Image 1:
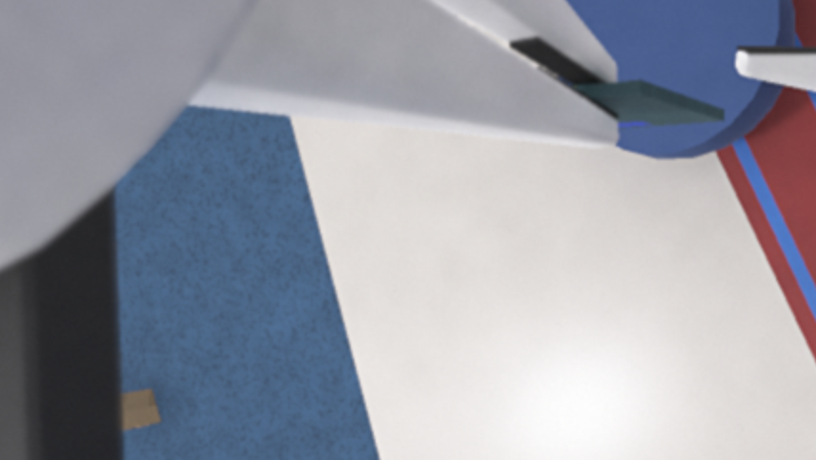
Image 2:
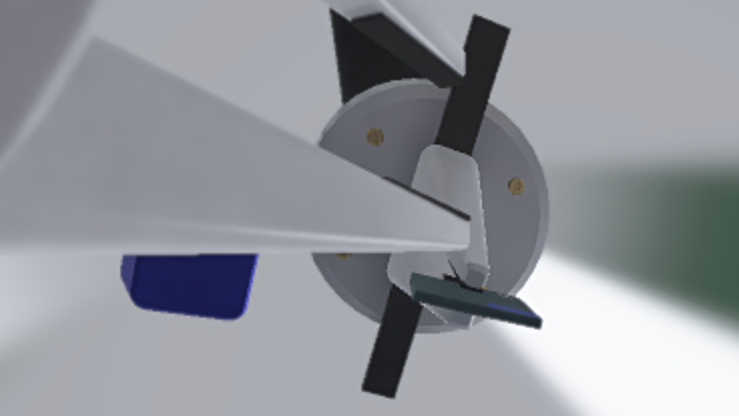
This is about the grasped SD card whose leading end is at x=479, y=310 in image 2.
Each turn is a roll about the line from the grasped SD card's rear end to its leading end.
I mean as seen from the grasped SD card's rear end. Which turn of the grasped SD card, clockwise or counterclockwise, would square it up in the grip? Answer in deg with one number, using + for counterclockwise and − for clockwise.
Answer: 4.4

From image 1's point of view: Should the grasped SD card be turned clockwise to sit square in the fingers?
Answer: No

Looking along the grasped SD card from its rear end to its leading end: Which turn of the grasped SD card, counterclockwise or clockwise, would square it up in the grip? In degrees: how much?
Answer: 4.4 degrees counterclockwise
